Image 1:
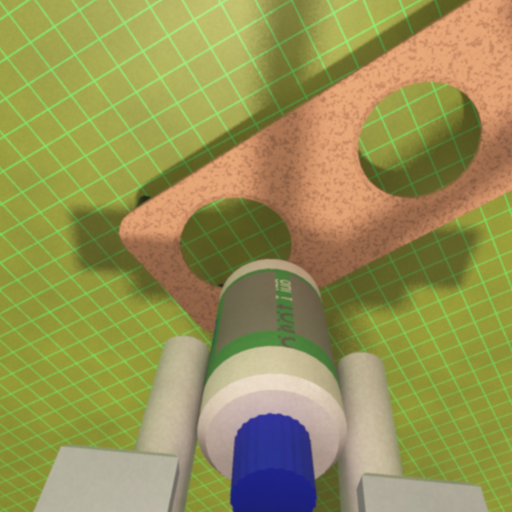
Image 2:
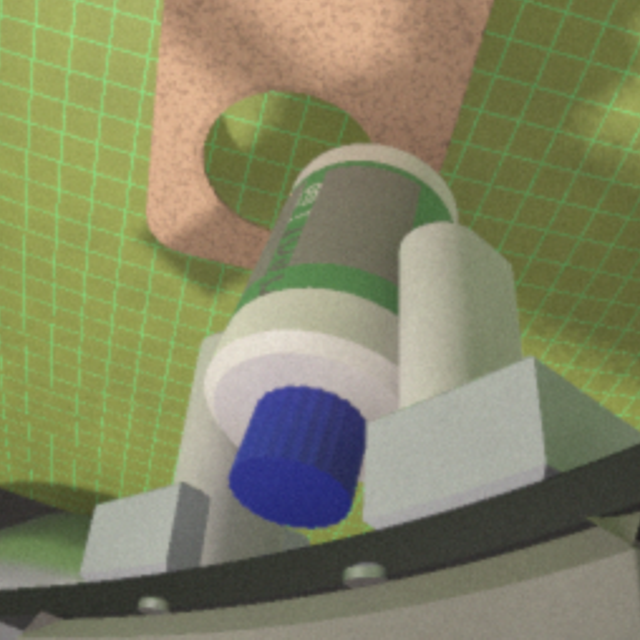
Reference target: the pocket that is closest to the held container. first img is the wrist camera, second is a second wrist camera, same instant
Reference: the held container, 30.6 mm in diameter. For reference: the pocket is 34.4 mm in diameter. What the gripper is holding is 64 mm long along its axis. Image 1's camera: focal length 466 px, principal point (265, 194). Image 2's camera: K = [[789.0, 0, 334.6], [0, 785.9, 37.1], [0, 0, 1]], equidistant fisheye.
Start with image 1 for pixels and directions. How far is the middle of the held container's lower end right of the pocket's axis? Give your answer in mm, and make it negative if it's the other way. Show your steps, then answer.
Leading end at (270, 301), pocket at (236, 248)
Gap along the axis ≈ 8.5 mm
Pushed straight in, it lands at (269, 283)
Its miss has a component of 33.4 px right
Scale that way ≈ 3.19 px/mm
Offset = 33.4 / 3.19 = 10.5 mm
Answer: 10.5

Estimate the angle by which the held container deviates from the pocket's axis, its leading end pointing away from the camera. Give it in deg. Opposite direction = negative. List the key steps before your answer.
Leading end at (270, 301)
50 mm back along its center line: (272, 436)
If it were straight, that would be at (277, 459)
The difference has a component of 20.8 px toward the camera
At about 3.12 px/mm, that's 20.8 / 3.12 = 6.7 mm
Its tail end leans asin(6.7 / 50) = 8° that way, so its leading end points away from the camera
Answer: 8

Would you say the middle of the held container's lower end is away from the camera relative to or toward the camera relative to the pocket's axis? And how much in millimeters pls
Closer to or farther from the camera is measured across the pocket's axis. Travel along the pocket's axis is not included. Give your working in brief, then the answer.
Image 1: leading end at (270, 301), pocket at (236, 248)
Image 2: leading end at (374, 211), pocket at (289, 171)
Let g be the gap along the axis, d the offset away from image 1's camera, and s the offset to the right in image 1
s ≈ 10.4 mm
In image 1 it looks 15.2 mm out along the axis: 0.56 g + 0.83 d - 0.05 s = 15.2
In image 2 it looks 16.8 mm across the axis (right is positive): 0.85 d + 0.53 s = 16.8
Solving: g = 8.4 mm, d = 13.3 mm
Answer: Away, 13.3 mm

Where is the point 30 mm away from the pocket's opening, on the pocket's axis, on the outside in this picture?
(231, 316)

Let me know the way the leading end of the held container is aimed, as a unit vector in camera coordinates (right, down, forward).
[0.00, -0.33, 0.94]

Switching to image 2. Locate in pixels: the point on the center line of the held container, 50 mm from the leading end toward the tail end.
(313, 415)

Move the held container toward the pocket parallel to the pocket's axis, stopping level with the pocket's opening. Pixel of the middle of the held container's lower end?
(376, 183)
